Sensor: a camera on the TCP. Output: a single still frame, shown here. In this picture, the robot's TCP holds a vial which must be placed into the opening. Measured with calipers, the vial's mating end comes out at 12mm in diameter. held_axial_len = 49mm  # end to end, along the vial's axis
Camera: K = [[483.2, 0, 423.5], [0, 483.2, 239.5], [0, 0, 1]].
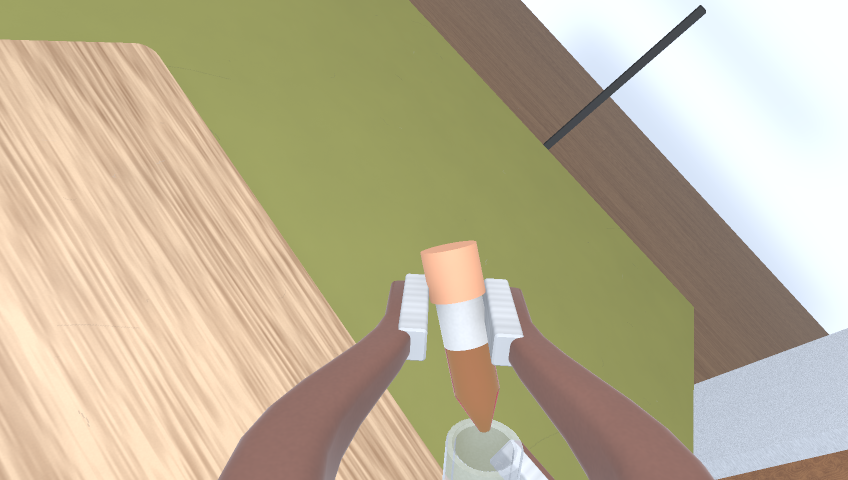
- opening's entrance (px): [484, 445]
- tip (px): [484, 429]
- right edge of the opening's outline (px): [514, 451]
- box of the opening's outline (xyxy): [454, 423, 514, 469]
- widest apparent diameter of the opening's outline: 61 px
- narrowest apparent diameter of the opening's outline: 45 px
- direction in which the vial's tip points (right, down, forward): [0.20, 0.97, 0.10]
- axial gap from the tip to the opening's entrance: 2.8 mm
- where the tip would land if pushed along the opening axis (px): [483, 437]
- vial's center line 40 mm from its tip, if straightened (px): [501, 295]
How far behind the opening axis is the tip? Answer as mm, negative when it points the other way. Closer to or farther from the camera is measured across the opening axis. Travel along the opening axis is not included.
+2.6
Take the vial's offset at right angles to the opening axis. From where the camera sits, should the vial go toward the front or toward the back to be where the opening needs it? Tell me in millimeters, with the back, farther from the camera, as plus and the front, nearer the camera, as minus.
-2.6 mm
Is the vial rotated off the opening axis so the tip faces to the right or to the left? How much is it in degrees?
right, 17 degrees
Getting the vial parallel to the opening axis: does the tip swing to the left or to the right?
left
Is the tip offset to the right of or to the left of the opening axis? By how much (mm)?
left, 0.5 mm
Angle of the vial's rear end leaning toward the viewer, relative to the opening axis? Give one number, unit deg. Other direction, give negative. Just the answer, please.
-13
